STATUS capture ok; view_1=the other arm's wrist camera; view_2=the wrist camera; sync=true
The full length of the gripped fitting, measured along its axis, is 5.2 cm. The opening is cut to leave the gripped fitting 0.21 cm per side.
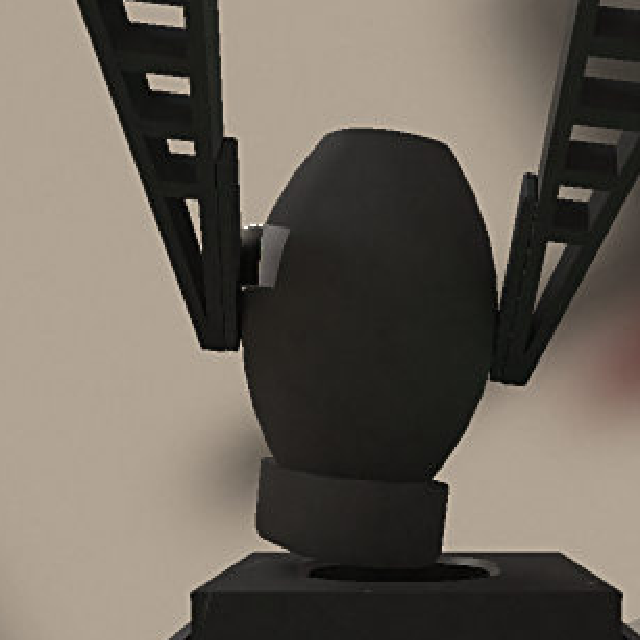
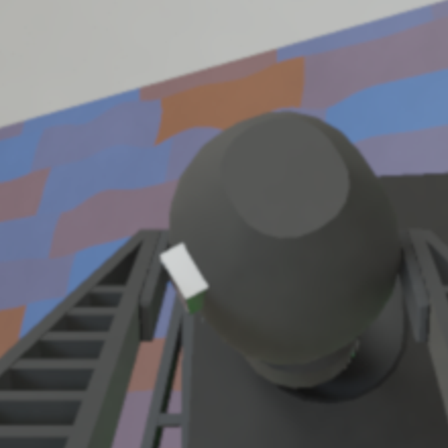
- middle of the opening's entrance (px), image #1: (399, 567)
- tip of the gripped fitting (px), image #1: (345, 547)
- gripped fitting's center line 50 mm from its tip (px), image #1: (386, 156)
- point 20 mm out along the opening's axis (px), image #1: (399, 418)
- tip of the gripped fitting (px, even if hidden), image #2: (284, 305)
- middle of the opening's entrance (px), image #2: (328, 300)
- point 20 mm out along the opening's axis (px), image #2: (318, 251)
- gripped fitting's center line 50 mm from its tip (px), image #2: (284, 181)
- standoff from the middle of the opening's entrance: 2.8 mm
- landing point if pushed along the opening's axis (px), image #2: (286, 312)
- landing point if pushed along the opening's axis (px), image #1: (345, 568)

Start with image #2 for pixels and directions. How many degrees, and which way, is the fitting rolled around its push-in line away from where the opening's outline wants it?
31° counterclockwise.

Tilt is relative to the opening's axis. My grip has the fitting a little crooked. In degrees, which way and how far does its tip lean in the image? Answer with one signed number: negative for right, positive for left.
5°

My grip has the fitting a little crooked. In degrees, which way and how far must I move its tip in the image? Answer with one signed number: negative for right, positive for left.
-5°

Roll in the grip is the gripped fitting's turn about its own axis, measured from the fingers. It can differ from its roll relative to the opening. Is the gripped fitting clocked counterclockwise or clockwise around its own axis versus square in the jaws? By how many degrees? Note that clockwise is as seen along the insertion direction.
counterclockwise, 31°

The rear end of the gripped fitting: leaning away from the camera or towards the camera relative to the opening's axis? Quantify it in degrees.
towards, 5°

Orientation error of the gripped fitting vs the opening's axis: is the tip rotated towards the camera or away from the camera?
away

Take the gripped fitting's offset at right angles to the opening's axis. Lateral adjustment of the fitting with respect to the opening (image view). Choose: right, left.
Right

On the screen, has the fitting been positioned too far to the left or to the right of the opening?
It has been positioned too far to the left.

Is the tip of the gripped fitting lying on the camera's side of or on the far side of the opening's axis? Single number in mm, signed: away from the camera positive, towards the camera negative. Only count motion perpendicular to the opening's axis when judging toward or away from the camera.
-0.1
